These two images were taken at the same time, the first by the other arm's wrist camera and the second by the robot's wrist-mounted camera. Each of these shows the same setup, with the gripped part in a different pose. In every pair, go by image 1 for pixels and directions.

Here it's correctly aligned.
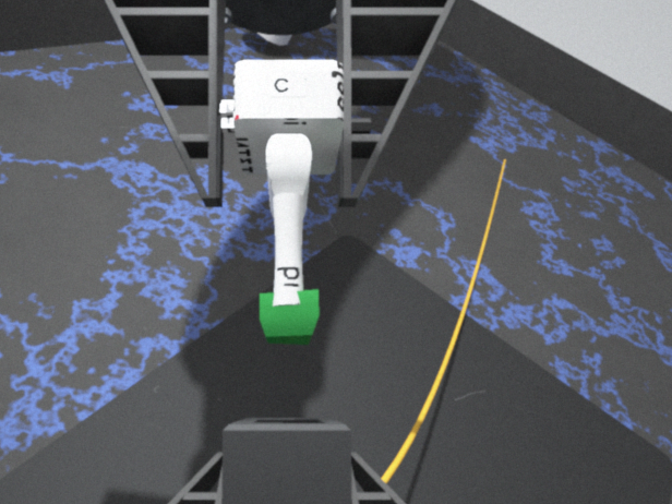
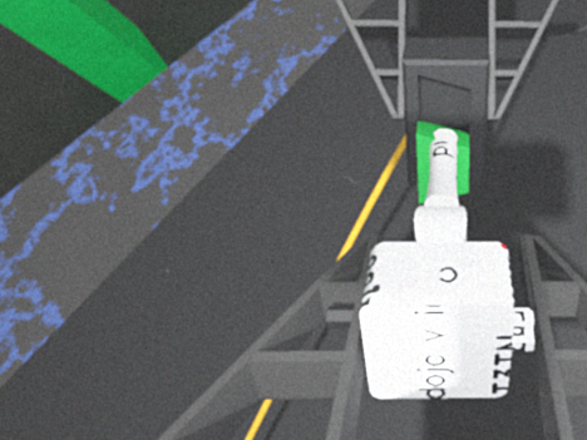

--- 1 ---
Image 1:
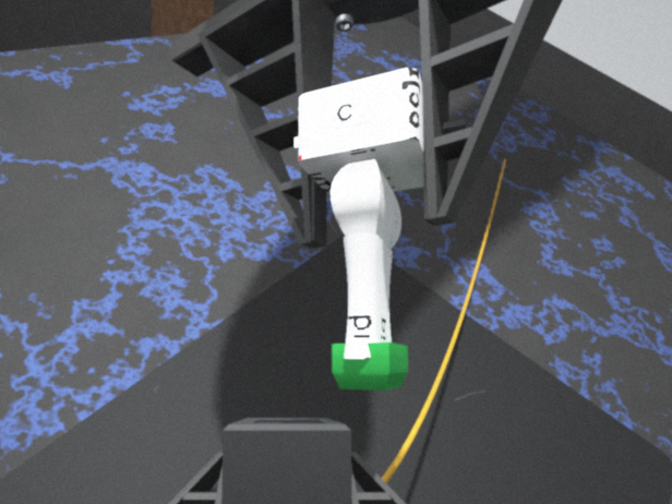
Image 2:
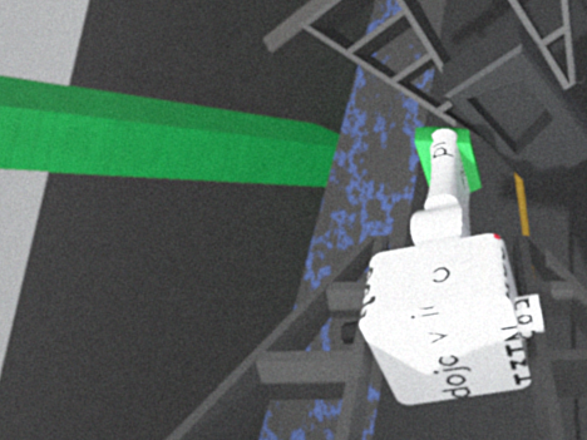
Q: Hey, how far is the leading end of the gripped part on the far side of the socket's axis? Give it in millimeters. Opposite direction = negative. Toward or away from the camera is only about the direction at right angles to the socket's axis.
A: -4.8
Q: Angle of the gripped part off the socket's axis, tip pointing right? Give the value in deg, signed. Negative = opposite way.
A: 0
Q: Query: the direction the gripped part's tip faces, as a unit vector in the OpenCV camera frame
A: [0.00, 1.00, -0.03]

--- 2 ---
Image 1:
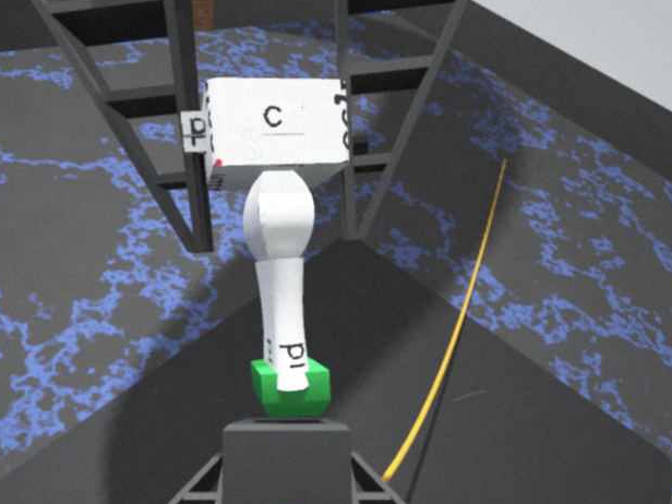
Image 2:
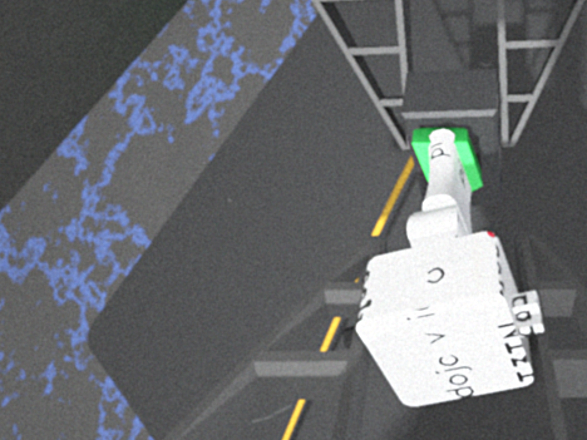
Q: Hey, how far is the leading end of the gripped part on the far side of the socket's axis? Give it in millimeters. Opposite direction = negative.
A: -6.4
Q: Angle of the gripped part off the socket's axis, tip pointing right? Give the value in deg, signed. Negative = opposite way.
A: 4
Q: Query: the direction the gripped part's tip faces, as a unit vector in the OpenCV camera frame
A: [0.07, 0.98, 0.17]

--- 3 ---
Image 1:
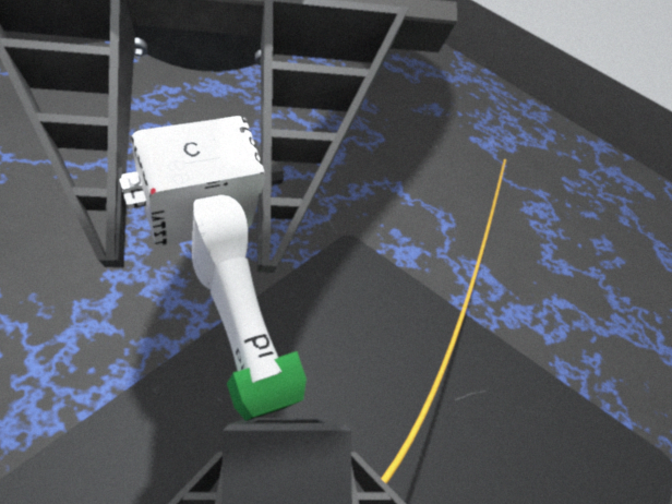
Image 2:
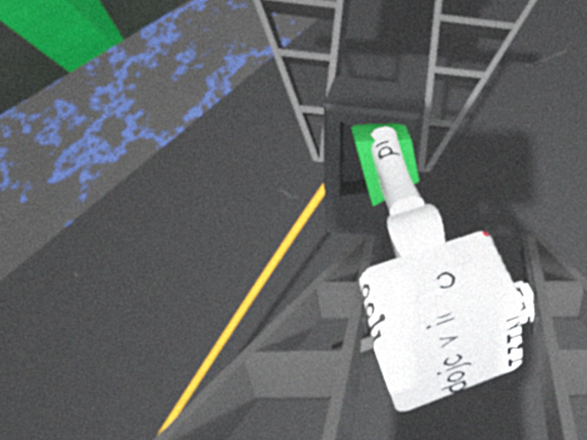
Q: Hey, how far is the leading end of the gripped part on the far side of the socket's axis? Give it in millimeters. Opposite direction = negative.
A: -7.7
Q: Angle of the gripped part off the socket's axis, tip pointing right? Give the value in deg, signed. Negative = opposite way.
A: 18
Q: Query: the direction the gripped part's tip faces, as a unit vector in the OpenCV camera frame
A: [0.32, 0.94, -0.14]
